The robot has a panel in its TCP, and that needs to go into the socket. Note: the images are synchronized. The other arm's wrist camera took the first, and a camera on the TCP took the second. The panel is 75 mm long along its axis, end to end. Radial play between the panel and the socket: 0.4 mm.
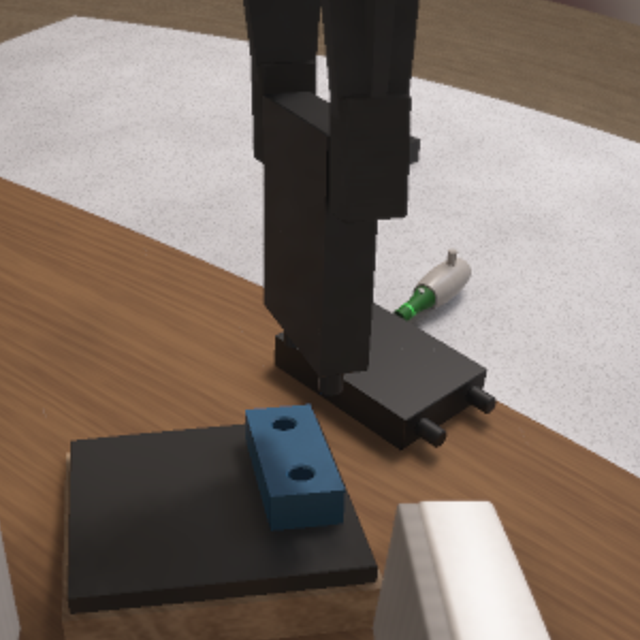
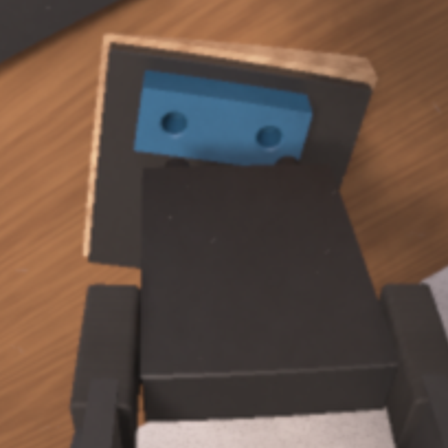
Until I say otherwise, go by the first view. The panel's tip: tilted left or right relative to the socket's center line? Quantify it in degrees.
Left, 1°
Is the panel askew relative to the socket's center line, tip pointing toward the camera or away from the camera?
Away
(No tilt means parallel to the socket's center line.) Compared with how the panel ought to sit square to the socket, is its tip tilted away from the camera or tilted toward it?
Away from the camera
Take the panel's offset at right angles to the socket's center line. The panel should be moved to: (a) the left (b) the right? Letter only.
a
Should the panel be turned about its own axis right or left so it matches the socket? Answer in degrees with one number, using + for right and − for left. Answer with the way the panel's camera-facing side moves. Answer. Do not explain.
-9
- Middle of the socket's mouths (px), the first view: (291, 446)
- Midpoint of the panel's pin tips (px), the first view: (311, 366)
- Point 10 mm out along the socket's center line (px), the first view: (292, 418)
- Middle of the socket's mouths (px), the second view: (222, 131)
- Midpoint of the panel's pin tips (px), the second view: (232, 166)
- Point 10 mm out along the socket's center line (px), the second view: (223, 149)
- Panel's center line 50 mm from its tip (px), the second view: (255, 301)
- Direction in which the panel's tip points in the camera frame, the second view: [-0.05, -0.64, 0.77]
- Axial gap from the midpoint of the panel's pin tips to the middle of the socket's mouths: 27.0 mm
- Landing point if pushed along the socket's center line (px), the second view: (227, 115)
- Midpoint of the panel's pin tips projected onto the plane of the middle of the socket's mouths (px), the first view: (310, 446)
